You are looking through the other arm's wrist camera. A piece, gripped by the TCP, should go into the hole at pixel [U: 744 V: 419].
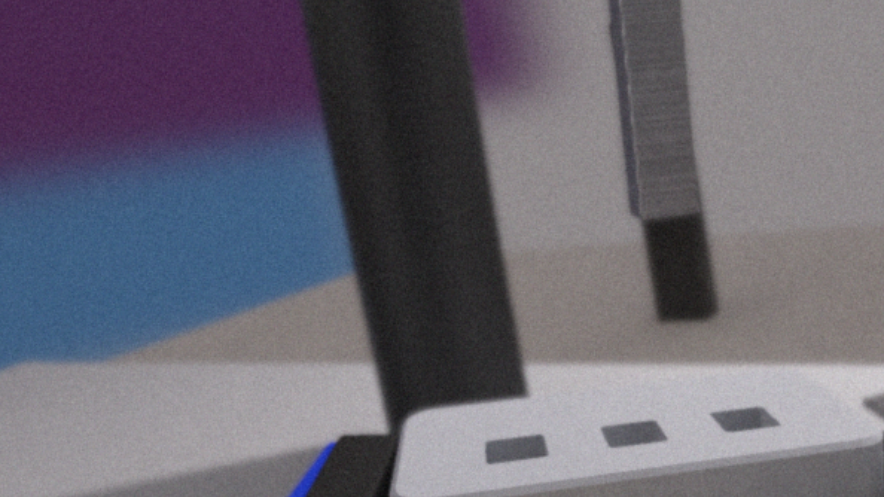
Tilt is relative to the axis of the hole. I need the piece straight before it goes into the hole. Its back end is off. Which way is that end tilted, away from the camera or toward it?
Toward the camera.

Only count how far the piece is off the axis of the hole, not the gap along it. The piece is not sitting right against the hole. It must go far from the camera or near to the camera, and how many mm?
Far from the camera, by 5.9 mm.

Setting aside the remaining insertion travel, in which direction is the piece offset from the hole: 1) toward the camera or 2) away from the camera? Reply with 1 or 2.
1

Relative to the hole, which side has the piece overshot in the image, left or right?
Left

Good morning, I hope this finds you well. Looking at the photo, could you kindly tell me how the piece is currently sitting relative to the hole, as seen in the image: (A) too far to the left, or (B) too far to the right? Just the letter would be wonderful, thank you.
A

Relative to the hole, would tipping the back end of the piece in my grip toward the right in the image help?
Yes

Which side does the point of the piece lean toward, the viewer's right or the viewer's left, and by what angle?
The viewer's right, 2°

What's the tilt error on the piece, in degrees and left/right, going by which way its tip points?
2° right
